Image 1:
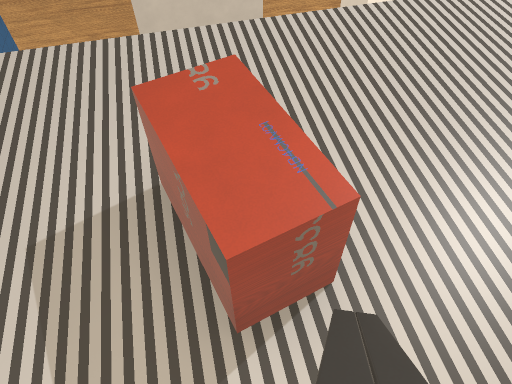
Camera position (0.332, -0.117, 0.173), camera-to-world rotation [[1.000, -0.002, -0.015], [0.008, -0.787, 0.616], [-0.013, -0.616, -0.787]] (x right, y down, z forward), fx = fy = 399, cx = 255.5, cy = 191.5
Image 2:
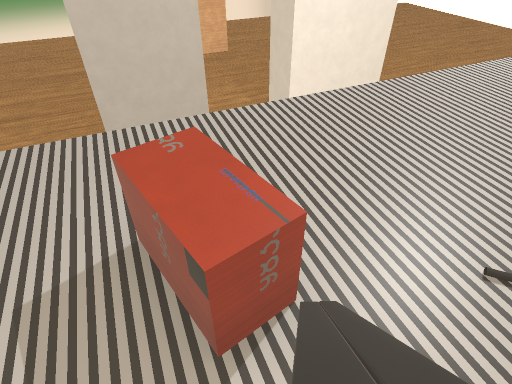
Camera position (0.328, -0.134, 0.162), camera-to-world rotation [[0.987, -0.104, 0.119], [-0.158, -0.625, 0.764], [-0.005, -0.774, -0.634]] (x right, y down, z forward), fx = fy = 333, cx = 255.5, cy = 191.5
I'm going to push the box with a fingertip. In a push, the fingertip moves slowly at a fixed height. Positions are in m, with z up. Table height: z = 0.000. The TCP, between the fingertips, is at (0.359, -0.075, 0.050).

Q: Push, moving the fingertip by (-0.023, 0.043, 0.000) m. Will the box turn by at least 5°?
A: No
